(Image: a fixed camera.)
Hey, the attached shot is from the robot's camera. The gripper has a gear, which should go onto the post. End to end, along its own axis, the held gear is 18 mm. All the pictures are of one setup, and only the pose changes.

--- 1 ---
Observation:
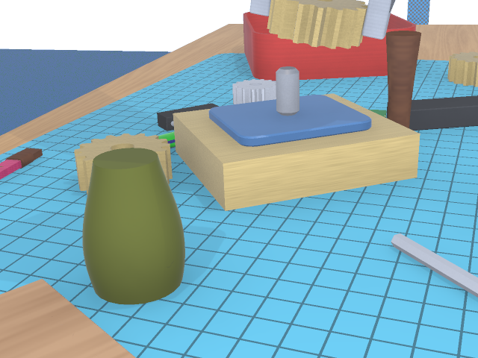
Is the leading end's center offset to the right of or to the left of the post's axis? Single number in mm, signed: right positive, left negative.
14

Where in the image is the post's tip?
x=287, y=68

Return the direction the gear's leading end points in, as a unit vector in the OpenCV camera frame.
[-0.13, 0.89, 0.44]

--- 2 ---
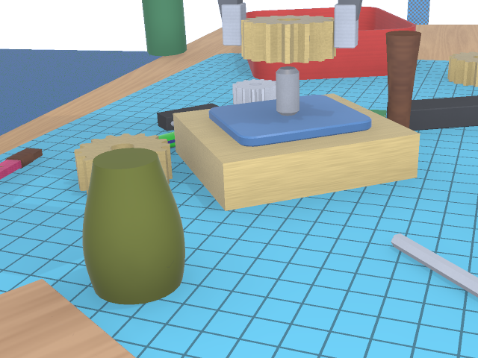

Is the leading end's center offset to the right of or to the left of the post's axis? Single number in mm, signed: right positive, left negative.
1

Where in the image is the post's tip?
x=287, y=68

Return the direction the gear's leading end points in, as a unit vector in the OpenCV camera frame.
[0.02, 0.94, 0.33]

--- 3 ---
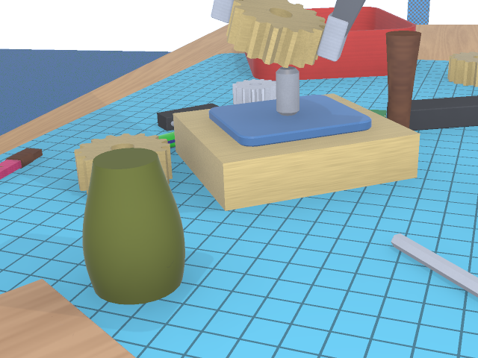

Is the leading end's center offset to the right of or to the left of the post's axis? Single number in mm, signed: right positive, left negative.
-8

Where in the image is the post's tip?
x=287, y=68

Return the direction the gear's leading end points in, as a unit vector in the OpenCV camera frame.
[-0.22, 0.82, 0.54]

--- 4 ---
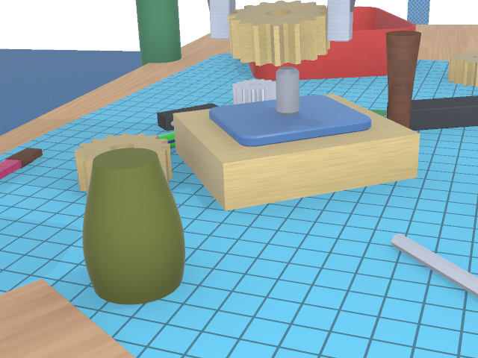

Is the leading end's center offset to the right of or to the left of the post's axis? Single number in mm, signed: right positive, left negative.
-4

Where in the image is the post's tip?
x=287, y=68

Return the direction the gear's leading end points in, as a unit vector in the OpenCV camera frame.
[0.07, 0.88, 0.47]

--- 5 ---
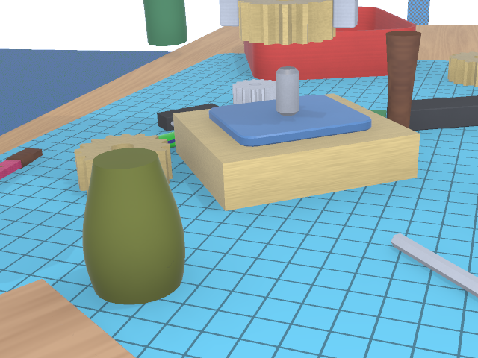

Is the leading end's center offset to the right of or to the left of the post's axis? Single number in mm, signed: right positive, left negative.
0

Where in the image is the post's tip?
x=287, y=68

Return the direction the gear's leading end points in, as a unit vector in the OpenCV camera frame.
[0.04, 0.93, 0.36]

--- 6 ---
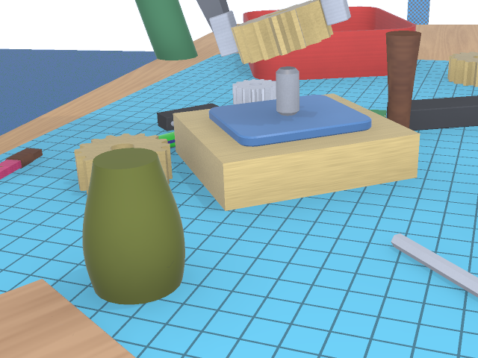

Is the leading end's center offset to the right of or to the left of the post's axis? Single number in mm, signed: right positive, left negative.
0

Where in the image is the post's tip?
x=287, y=68

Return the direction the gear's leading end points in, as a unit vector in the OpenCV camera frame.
[0.31, 0.91, 0.26]

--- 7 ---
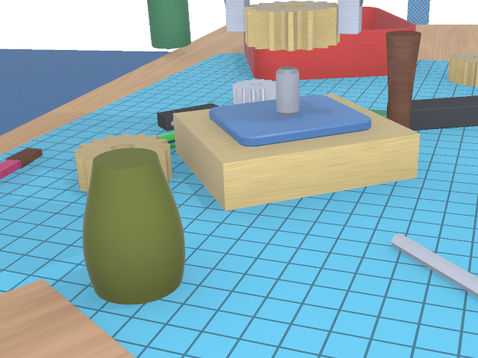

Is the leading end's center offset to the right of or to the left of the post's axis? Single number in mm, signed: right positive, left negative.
3

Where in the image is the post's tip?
x=287, y=68

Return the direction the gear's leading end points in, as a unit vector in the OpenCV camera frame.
[0.04, 0.93, 0.36]
